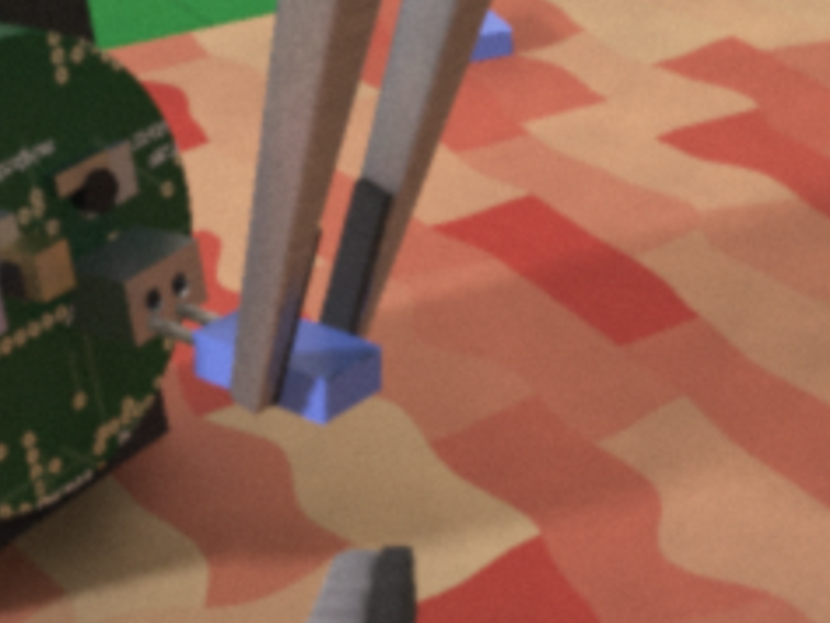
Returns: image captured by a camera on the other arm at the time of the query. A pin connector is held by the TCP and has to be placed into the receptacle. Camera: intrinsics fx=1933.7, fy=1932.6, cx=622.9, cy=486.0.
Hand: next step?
Swing the pin connector's back end 5° toward the top of the picture, pivoting on its leading end. Roll it 4° anticlockwise, as seen from its back end. Shift the pin connector 3.0 mm toward the top of the picture and 3.7 mm further from the camera. Then guide it straight in.

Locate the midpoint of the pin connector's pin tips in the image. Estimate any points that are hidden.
(165, 316)

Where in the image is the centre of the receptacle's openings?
(167, 292)

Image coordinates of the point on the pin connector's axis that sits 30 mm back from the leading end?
(354, 385)

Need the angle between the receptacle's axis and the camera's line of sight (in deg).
50°

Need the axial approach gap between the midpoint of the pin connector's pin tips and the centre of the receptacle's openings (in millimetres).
3.7 mm

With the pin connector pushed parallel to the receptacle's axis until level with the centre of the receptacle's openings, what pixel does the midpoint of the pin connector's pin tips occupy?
(143, 310)

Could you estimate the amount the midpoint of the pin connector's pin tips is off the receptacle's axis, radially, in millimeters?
4.8 mm
